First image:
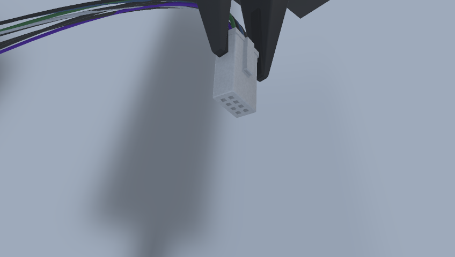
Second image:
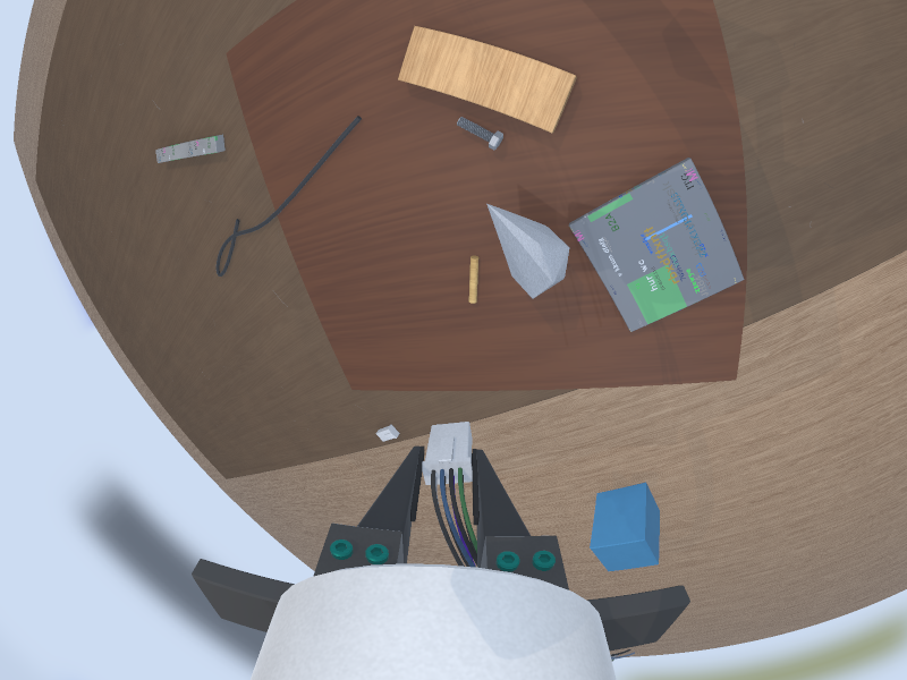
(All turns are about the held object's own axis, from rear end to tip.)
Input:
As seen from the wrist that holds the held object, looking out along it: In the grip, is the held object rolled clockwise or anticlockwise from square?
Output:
Anticlockwise
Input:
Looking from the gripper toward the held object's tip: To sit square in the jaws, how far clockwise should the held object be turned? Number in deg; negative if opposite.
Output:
12
